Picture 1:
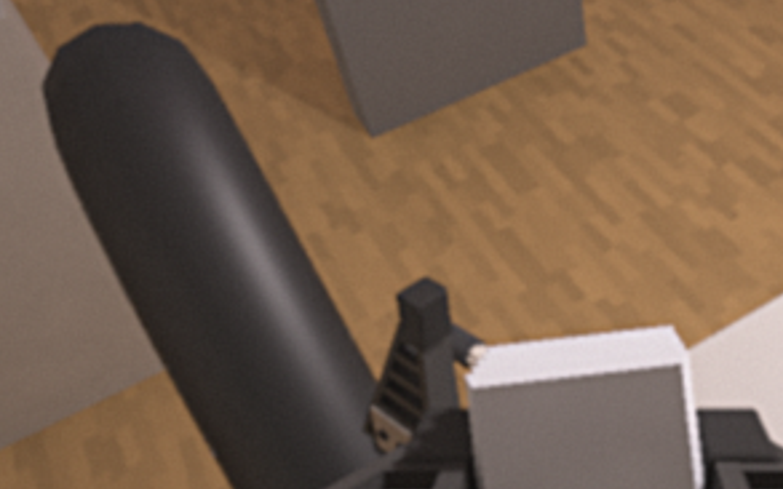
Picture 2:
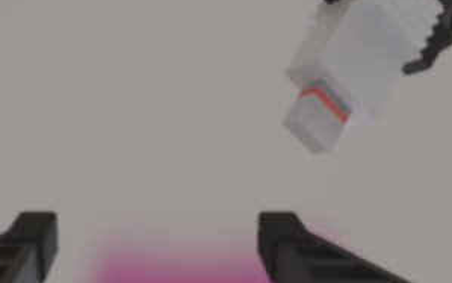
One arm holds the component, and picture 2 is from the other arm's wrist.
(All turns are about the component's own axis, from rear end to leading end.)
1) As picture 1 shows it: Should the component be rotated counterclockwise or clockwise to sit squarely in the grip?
Clockwise
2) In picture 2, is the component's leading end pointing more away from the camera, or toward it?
Toward
